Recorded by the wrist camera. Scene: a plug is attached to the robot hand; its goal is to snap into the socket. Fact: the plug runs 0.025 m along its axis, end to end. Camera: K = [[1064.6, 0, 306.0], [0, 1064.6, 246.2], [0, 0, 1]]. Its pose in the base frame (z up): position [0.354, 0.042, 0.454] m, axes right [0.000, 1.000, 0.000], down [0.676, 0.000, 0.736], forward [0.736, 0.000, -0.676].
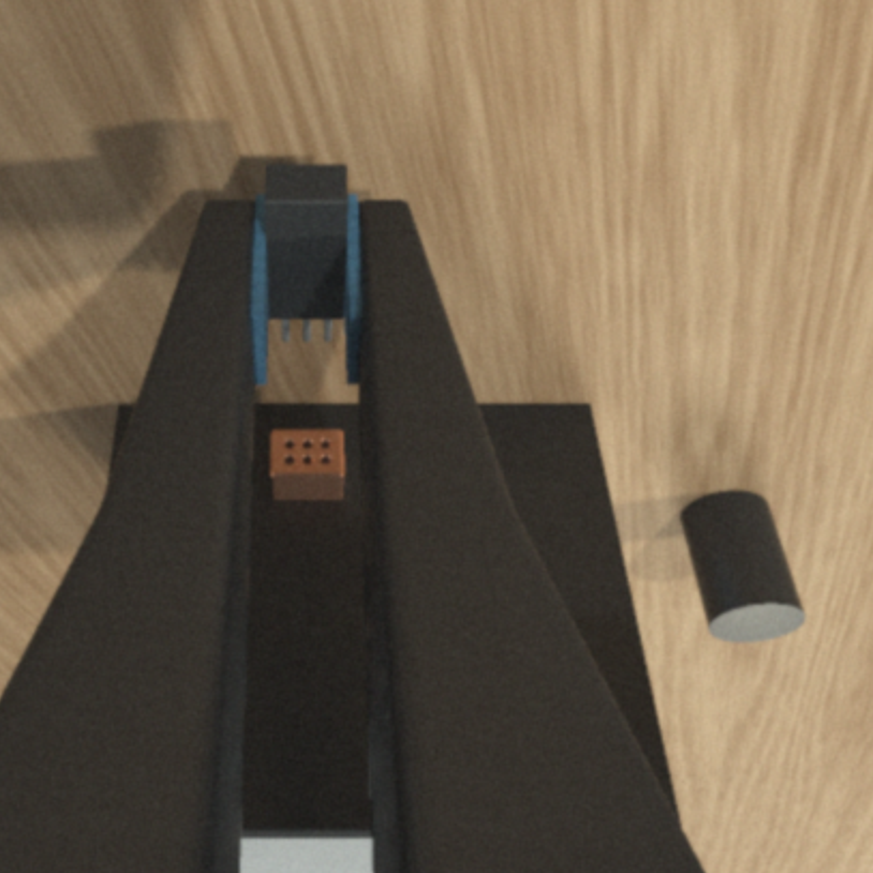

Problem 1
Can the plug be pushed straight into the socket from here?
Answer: Yes. It's lined up and straight, so slide it straight in.
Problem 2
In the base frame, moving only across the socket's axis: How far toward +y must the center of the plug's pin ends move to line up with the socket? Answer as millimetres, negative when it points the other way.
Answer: 0.1
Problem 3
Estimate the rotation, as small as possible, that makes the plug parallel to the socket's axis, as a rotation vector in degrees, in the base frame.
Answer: [0, 0, 0]
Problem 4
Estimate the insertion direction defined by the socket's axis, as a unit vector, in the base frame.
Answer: [1.00, 0.00, 0.00]
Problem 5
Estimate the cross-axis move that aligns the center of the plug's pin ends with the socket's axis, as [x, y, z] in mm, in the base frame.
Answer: [0.0, 0.1, 0.0]
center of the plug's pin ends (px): (306, 330)
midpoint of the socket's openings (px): (307, 451)
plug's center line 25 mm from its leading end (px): (306, 183)
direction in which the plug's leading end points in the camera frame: [0.00, 0.68, 0.74]
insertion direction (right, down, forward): [0.00, 0.68, 0.74]
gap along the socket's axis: 27.7 mm
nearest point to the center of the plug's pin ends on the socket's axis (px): (307, 330)
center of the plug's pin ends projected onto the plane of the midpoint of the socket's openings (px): (306, 451)
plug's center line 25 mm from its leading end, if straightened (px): (306, 183)
